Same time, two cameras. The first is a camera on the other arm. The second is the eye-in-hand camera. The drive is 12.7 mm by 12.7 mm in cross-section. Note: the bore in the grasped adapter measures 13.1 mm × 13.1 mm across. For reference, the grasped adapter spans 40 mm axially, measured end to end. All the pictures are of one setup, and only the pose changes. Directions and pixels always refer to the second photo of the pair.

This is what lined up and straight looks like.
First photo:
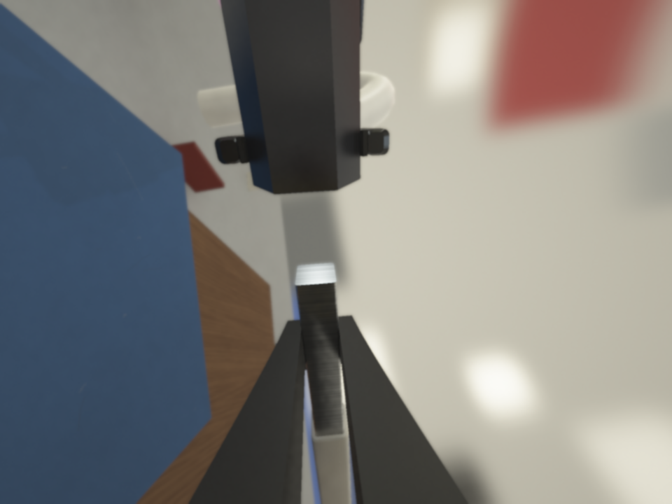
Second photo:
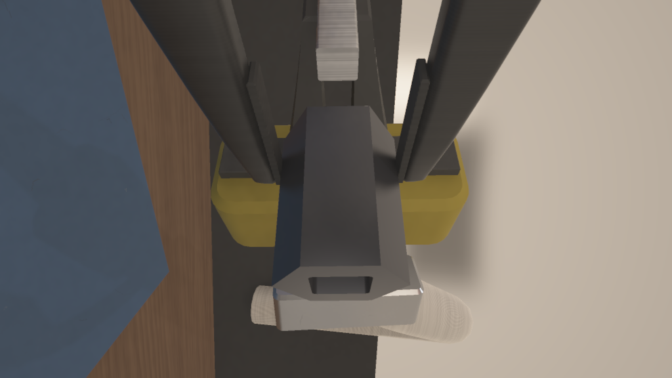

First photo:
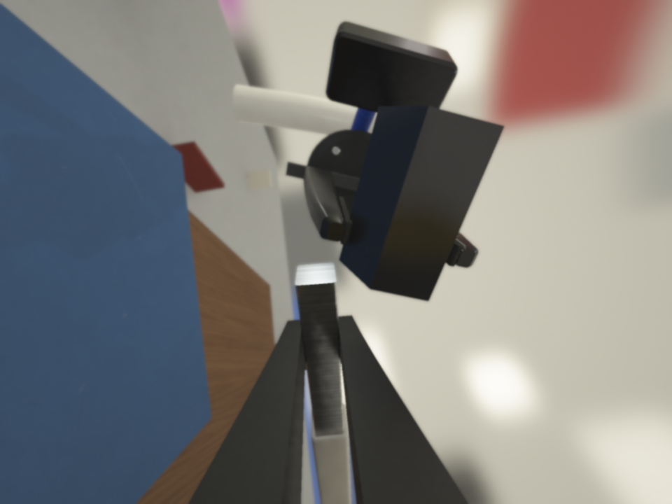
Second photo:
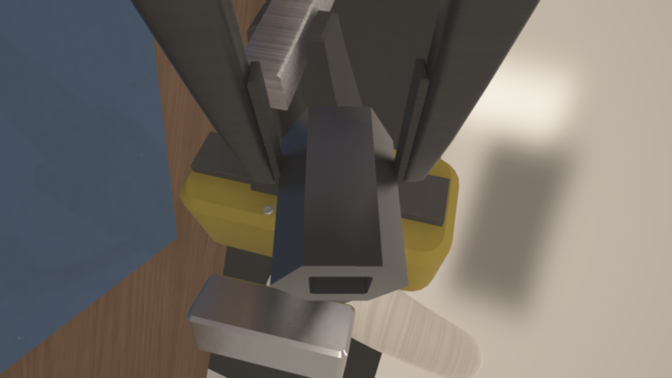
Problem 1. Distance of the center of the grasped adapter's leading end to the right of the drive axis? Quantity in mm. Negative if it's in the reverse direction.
23.3
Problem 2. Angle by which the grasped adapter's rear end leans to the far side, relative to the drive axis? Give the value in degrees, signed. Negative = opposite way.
-8
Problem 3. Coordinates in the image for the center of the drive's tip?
(261, 90)

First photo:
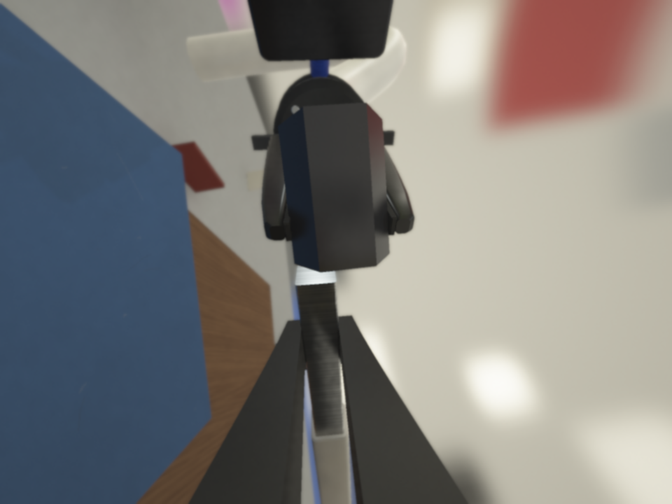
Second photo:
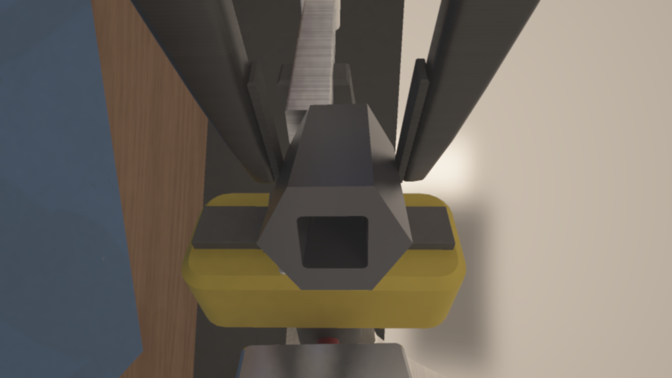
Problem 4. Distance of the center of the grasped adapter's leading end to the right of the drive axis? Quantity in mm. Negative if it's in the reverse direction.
8.9
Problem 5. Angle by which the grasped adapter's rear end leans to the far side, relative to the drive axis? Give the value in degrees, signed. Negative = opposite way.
-15
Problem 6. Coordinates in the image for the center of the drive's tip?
(309, 128)

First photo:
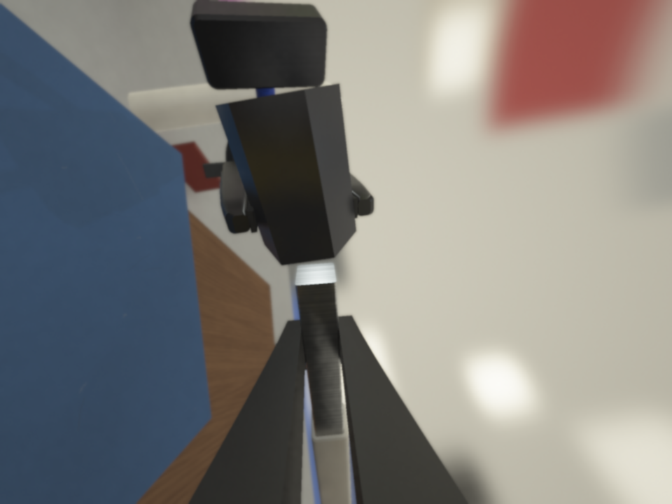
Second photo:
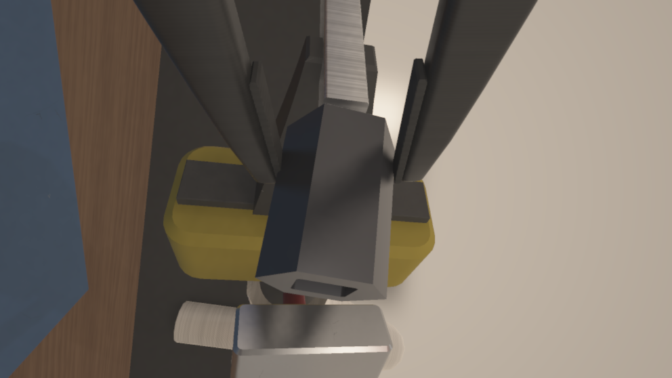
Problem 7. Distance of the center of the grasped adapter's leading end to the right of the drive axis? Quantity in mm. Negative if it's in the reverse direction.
-0.2
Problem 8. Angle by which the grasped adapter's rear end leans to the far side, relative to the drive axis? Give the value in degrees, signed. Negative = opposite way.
6
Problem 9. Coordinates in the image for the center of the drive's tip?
(342, 115)

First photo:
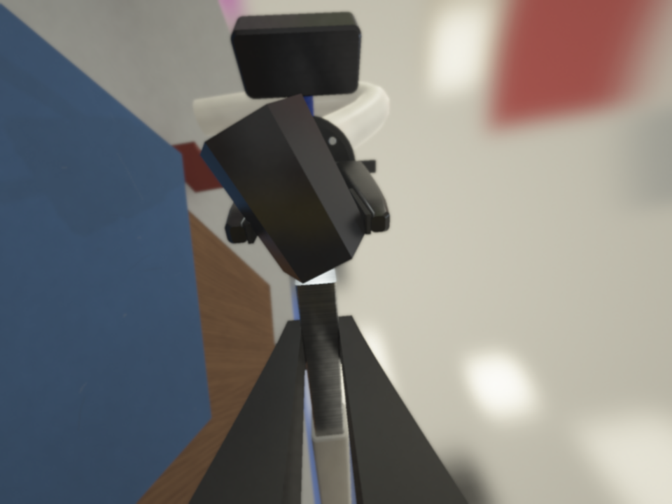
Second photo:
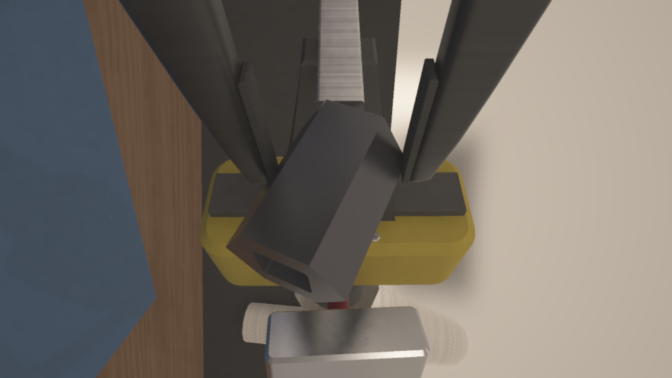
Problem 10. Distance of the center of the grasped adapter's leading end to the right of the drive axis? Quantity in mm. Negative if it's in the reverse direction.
3.5
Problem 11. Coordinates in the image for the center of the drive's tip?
(340, 117)

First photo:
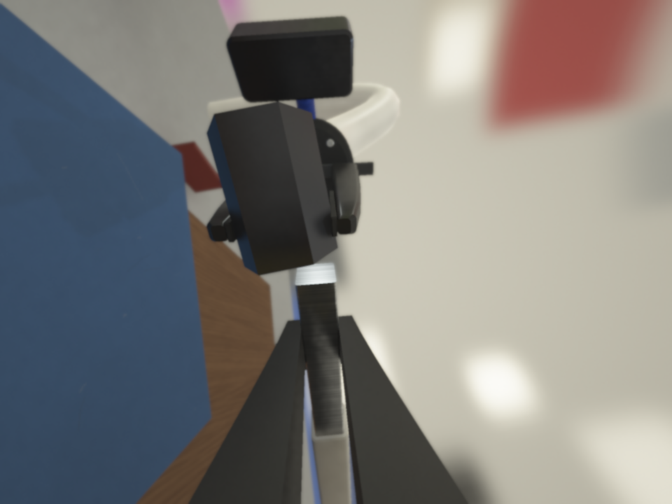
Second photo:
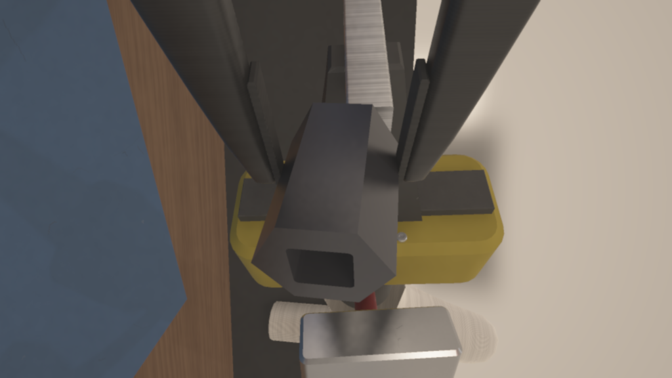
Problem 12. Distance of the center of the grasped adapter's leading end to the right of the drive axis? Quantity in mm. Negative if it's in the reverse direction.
-7.1
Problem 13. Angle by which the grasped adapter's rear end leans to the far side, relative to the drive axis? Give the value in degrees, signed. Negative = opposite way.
-12
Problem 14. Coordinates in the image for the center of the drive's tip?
(369, 123)
